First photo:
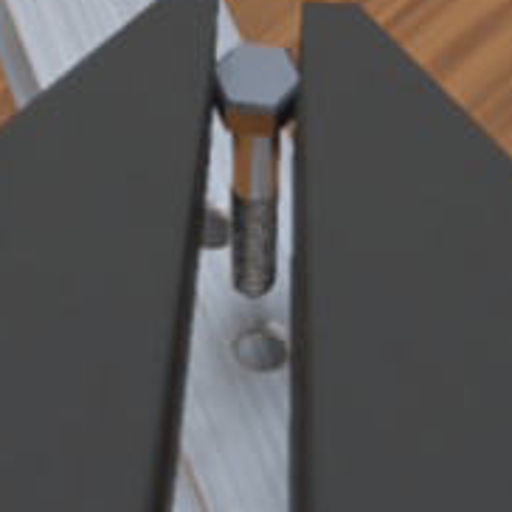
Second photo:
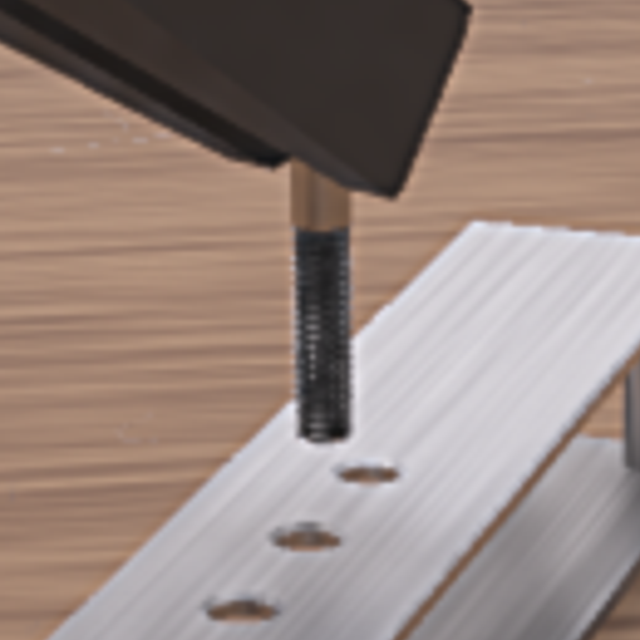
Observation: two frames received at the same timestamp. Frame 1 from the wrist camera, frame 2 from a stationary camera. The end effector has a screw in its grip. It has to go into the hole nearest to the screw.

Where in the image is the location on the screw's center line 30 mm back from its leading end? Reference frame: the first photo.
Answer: (256, 102)
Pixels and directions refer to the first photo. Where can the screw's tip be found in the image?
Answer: (252, 279)
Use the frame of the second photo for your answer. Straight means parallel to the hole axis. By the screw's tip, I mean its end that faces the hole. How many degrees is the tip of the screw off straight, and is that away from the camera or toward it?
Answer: 2°, toward the camera
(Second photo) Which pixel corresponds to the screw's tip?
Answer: (324, 436)
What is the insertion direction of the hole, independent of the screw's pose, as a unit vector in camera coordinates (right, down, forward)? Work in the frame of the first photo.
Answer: [0.04, 0.60, 0.80]
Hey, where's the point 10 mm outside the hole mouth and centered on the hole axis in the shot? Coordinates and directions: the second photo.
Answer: (306, 419)
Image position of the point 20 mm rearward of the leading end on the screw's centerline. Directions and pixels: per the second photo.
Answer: (321, 196)
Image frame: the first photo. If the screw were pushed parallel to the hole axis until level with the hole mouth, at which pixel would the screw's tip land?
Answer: (250, 314)
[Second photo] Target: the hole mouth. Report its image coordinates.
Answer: (308, 536)
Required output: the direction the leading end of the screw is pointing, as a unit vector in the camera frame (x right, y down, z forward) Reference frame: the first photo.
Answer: [0.07, 0.62, 0.78]
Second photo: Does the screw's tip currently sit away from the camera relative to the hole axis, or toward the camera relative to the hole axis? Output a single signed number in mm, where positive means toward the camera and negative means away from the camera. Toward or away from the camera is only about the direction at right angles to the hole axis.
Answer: -4
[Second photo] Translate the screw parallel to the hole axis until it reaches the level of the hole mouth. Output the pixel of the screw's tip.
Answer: (325, 519)
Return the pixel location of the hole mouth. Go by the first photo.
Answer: (263, 346)
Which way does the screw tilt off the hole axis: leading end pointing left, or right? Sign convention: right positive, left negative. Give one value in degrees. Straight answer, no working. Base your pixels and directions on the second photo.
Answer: 0
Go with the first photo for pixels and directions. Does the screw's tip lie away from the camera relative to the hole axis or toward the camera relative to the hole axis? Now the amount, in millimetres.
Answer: away, 4 mm
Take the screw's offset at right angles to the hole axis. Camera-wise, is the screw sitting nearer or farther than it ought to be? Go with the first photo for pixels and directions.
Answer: farther
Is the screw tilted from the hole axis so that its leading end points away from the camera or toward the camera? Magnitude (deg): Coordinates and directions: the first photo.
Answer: toward, 1°
